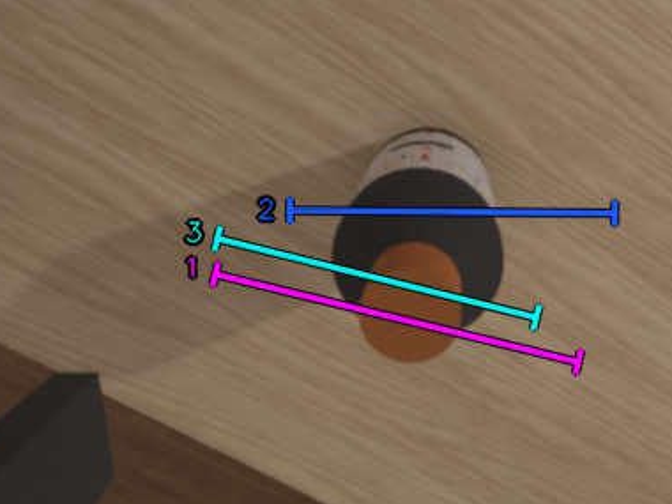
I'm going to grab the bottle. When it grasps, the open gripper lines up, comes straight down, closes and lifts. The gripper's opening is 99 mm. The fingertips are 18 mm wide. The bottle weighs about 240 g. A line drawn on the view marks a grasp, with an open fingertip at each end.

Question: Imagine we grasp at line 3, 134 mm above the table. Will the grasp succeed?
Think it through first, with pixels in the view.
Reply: Open fingertips: (217, 238) and (536, 317)
Way in: clear.
The fingers overlap it by 25 mm from their tips.
Width at the pads: 31 mm
Once gripped, the pads press on it head-on.
Weight: about 240 g
Center of mass: (423, 225), 1 mm horizontally from the middle of where it's gripped
The pads can hold that.
Answer: Yes.
